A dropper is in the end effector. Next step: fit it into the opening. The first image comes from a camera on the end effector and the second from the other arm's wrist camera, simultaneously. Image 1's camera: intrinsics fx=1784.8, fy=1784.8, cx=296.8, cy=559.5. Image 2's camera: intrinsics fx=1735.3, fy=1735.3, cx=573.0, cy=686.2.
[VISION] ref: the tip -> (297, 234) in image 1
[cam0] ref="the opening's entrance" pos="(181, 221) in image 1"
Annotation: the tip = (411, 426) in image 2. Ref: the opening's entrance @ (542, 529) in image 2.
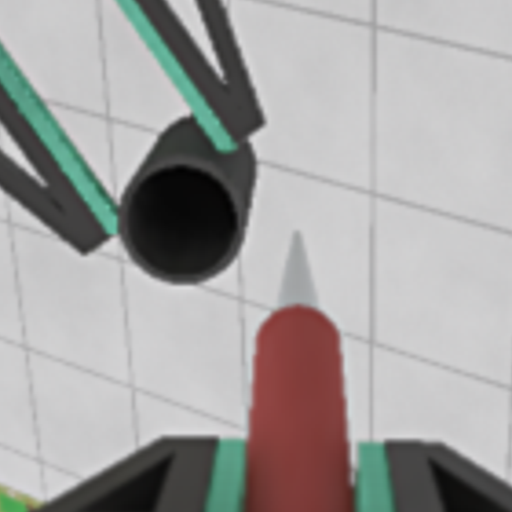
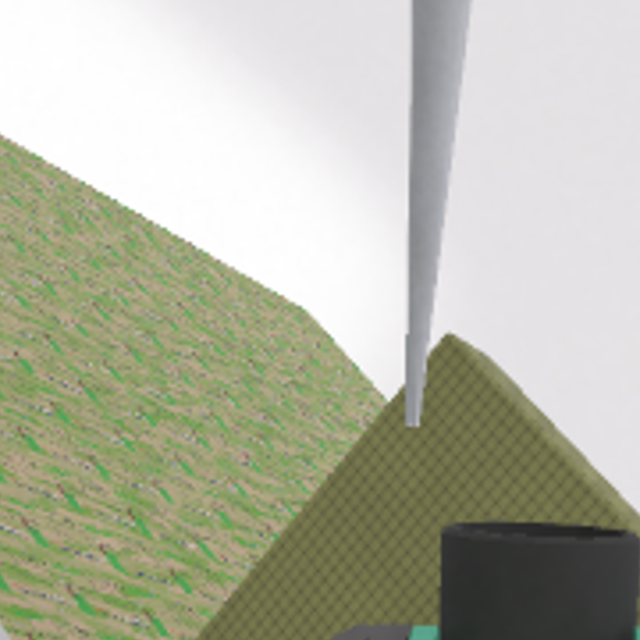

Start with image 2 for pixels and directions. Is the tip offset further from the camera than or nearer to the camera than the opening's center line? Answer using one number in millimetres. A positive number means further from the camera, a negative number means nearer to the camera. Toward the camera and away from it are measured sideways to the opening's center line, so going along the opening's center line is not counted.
9

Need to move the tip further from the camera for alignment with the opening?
no

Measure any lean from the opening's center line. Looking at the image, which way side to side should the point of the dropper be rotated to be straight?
Right

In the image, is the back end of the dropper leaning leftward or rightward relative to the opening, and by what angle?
Rightward, 2°

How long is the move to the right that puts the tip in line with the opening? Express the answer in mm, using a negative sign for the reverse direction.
11

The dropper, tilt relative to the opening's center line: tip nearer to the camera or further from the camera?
nearer

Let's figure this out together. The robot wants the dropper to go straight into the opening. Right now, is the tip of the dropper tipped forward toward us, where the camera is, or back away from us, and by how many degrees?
Forward toward us, 4 degrees.
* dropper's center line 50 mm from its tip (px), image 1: (298, 367)
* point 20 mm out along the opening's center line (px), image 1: (170, 251)
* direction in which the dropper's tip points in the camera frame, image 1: [0.00, -0.41, 0.91]
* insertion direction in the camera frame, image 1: [0.01, -0.34, 0.94]
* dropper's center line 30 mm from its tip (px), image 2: (437, 55)
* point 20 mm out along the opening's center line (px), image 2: (553, 271)
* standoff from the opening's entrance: 7 mm
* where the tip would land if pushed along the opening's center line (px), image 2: (409, 516)
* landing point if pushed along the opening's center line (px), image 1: (297, 224)
